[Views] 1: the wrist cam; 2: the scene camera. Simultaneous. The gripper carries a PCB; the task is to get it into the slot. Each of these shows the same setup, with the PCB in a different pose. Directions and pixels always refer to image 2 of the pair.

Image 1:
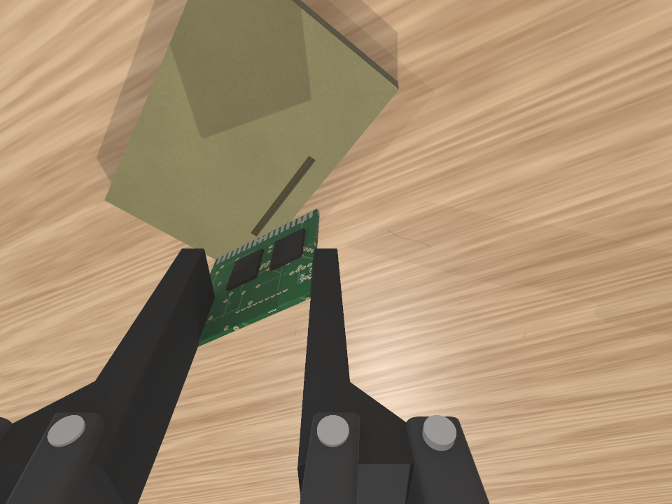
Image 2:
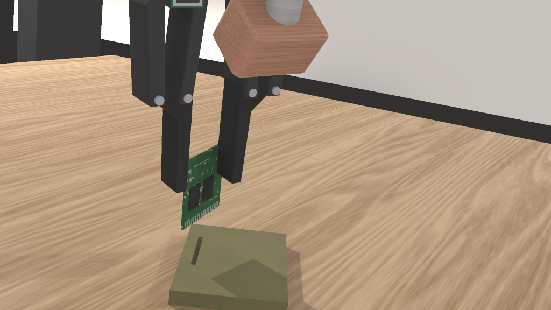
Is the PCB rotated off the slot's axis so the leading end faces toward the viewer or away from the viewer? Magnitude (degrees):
Away, 5.8°

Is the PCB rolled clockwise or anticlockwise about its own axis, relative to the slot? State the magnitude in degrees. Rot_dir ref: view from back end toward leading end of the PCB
Clockwise, 24.6°

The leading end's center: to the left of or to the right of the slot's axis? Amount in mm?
0 mm

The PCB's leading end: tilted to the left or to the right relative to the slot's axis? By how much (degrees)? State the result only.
Right, 0.5°

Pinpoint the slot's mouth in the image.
(197, 250)

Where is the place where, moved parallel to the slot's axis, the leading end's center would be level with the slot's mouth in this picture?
(197, 248)

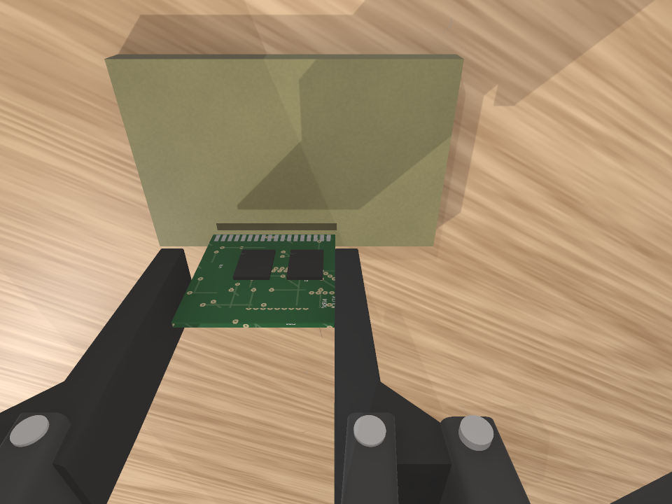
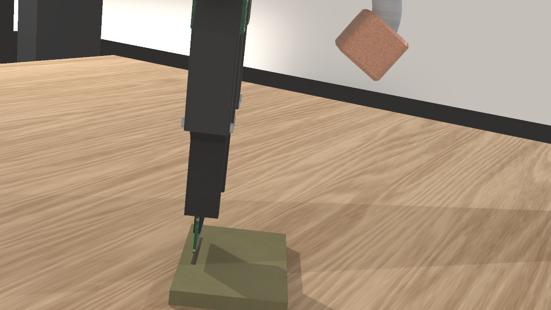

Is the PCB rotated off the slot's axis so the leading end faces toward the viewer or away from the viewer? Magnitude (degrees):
0.0°

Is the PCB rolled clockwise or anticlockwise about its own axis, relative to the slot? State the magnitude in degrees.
0.0°

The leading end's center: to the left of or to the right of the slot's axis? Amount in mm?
0 mm

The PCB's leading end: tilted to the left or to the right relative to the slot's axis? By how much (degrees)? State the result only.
0.0°

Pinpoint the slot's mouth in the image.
(197, 250)

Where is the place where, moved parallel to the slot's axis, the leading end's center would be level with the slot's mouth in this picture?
(197, 250)
